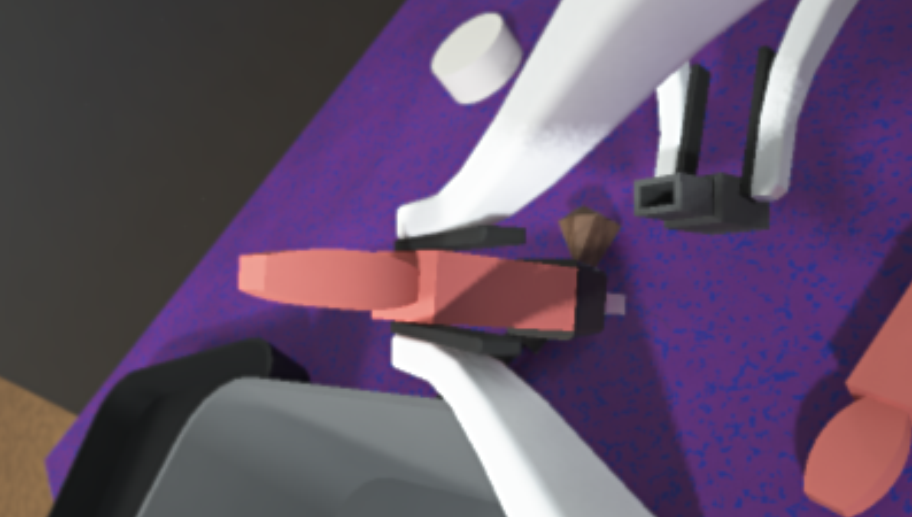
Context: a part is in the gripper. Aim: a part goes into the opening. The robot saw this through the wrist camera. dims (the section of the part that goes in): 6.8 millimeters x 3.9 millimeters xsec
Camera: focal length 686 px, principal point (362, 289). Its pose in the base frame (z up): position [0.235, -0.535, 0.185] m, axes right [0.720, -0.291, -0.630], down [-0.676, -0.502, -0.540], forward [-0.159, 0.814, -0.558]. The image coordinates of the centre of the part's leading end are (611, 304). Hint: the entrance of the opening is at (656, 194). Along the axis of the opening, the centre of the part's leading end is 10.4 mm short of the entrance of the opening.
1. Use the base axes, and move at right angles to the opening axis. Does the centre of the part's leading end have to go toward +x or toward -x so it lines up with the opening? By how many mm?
+x, 17.9 mm
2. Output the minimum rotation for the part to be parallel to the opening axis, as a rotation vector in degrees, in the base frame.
[1, -2, 0]
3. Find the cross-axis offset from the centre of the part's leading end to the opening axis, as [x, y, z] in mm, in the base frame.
[17.9, 9.1, 12.4]
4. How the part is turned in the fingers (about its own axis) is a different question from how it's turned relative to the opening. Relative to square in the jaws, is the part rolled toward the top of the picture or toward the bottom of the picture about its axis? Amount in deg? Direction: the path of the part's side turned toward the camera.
0°
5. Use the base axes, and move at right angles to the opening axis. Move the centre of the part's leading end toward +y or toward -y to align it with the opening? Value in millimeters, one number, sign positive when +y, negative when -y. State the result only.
+9.1
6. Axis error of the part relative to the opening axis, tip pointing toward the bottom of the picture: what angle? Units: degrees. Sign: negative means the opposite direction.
+2
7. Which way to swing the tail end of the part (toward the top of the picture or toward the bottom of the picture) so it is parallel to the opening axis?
Down
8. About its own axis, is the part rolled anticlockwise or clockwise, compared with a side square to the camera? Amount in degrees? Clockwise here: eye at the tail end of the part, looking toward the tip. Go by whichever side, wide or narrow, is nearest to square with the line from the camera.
Anticlockwise, 2°
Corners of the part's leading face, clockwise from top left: (597, 294), (626, 295), (625, 314), (596, 312)
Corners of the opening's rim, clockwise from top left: (639, 186), (673, 180), (674, 203), (640, 208)
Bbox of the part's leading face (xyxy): [596, 294, 626, 314]
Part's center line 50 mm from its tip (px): (425, 287)
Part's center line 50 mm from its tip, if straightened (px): (425, 299)
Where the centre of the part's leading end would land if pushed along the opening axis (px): (640, 304)
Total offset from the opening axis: 23.6 mm
